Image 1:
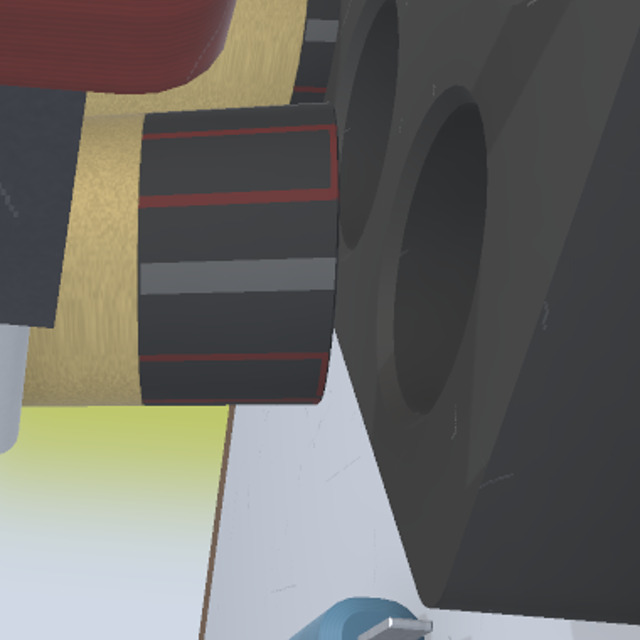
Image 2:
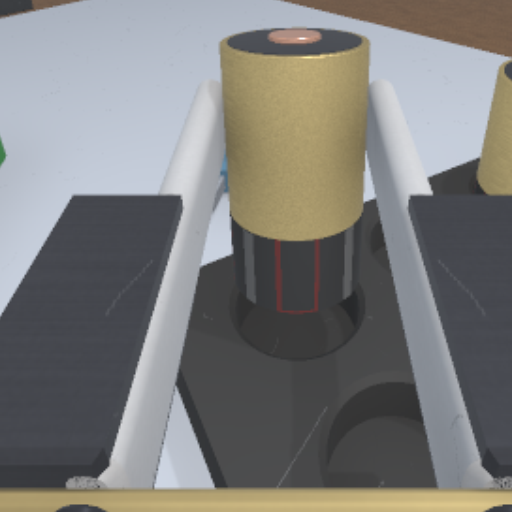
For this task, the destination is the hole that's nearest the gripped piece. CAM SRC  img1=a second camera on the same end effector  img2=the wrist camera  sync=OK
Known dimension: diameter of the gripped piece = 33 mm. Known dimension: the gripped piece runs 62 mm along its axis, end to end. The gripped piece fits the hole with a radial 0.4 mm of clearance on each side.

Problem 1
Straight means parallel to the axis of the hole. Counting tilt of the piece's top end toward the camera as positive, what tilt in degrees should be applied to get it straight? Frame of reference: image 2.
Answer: 9°
